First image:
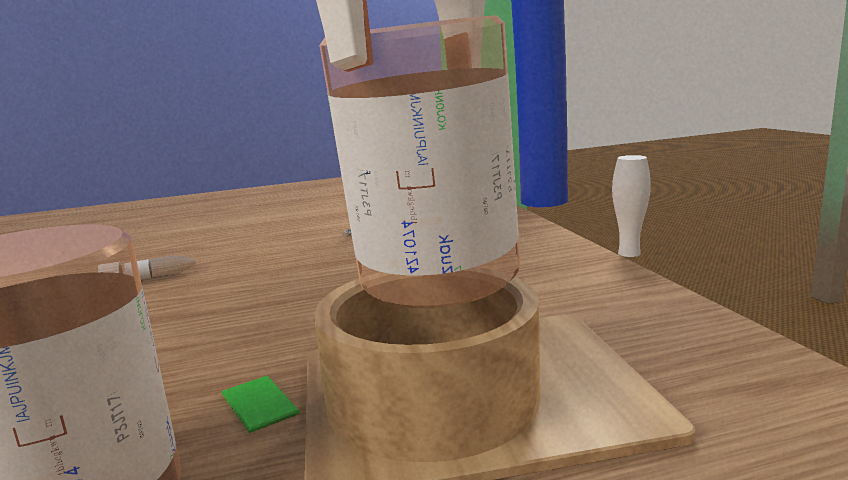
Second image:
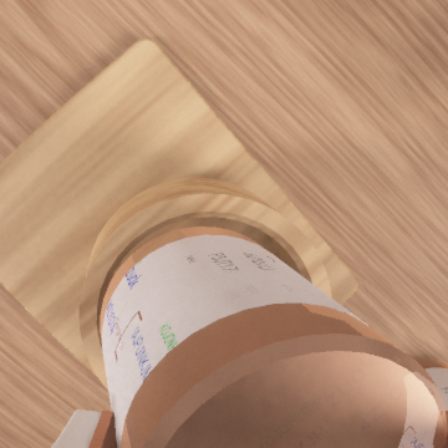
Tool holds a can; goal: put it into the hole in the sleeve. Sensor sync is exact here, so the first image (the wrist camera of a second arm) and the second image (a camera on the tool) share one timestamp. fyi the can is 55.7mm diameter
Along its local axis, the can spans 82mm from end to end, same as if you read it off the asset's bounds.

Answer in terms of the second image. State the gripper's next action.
Tilt the can's back end 5 degrees to the left, pivoting on its leading end. Shift the can 3 mm to the right and 5 mm further from the camera. Then push it straight in.
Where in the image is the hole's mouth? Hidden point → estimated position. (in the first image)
(426, 301)
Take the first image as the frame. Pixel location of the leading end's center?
(439, 273)
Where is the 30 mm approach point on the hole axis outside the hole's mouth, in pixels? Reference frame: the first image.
(419, 218)
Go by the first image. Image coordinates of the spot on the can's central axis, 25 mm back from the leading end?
(431, 205)
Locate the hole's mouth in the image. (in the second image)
(209, 320)
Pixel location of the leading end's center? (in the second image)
(198, 320)
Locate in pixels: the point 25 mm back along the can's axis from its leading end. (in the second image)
(220, 356)
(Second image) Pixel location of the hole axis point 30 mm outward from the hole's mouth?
(224, 362)
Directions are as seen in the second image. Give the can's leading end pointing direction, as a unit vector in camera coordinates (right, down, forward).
[-0.33, -0.08, 0.94]
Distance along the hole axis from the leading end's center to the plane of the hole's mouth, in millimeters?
10 mm
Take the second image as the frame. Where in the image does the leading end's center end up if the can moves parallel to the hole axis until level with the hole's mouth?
(194, 309)
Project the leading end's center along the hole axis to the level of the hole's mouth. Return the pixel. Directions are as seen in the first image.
(441, 298)
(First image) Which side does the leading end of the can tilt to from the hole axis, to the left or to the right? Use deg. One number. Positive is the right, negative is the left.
+3
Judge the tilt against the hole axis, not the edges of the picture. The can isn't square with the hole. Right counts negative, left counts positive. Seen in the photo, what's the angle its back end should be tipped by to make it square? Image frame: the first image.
-3°
